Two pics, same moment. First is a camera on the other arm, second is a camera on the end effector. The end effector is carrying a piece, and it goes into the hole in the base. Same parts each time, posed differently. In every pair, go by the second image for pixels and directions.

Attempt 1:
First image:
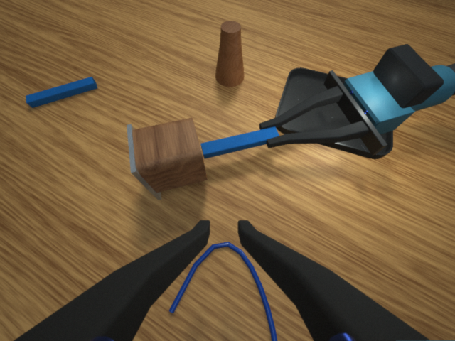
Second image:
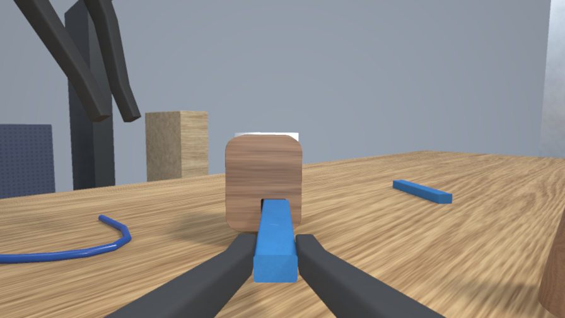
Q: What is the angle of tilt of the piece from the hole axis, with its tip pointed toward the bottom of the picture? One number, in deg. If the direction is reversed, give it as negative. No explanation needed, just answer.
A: 0
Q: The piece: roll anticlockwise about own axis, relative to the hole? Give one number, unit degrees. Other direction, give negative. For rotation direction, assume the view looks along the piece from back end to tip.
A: 0
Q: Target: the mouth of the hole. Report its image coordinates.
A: x=273, y=206
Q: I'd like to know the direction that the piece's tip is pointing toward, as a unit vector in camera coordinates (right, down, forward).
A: [-0.02, -0.09, 1.00]

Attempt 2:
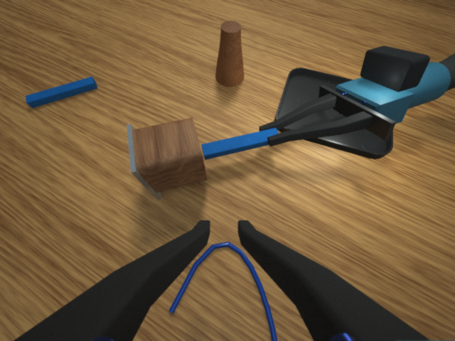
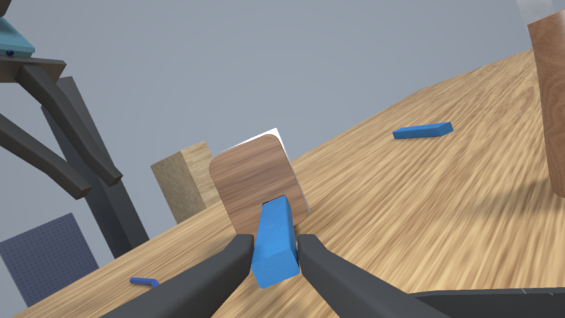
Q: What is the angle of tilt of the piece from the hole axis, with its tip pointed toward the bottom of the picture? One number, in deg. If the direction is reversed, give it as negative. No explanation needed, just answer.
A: 0
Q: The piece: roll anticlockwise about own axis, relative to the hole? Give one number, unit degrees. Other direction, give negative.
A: 0
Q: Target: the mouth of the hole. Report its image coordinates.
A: x=276, y=206
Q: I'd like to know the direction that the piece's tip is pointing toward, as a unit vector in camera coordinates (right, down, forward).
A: [-0.01, -0.10, 1.00]

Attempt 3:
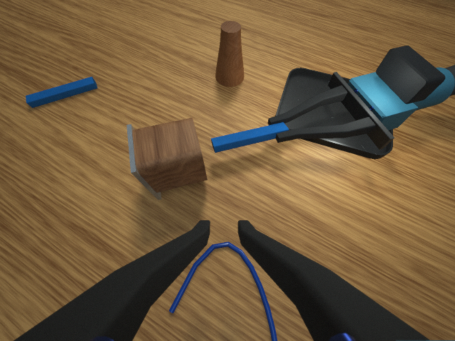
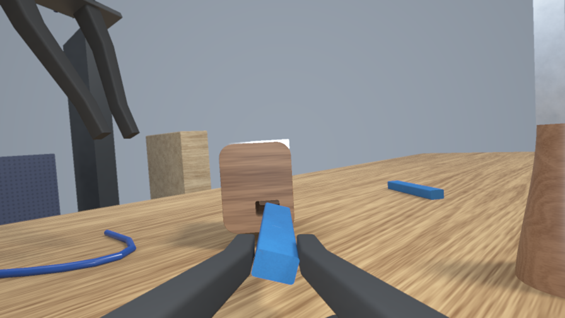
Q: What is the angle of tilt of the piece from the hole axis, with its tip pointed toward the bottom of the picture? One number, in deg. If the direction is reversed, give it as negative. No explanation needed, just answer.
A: 0
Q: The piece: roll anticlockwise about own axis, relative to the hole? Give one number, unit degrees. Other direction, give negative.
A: -17
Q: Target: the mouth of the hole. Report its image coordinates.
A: x=267, y=208
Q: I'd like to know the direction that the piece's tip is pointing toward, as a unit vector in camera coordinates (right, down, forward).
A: [-0.02, -0.05, 1.00]
